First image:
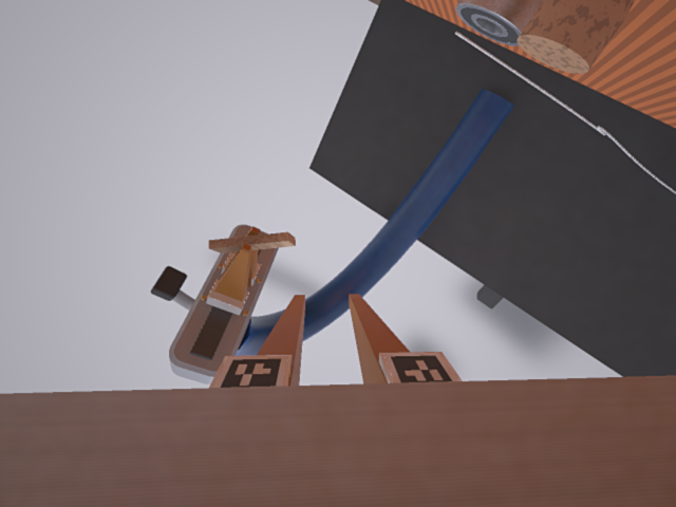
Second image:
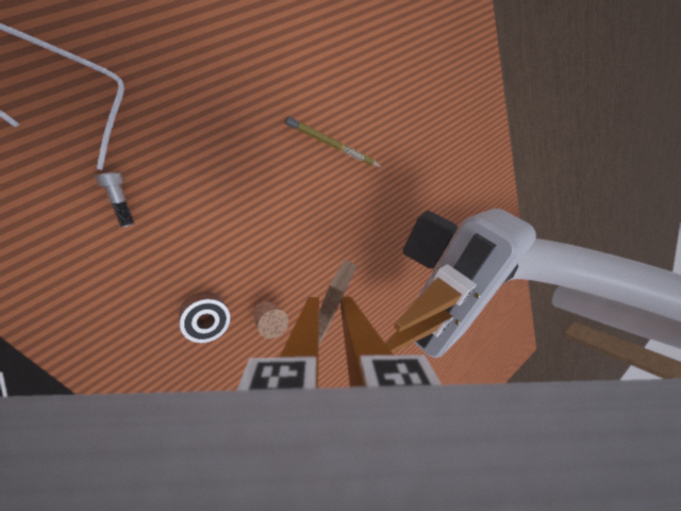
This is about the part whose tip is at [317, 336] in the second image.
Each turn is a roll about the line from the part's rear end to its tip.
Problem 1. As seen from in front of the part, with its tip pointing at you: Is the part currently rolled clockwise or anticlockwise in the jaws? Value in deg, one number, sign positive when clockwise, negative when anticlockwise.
-26.4
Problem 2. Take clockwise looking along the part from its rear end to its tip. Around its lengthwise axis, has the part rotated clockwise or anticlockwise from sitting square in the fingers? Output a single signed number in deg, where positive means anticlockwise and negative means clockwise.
-26.4
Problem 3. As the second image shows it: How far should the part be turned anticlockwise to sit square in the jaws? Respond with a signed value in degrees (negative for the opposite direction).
26.4
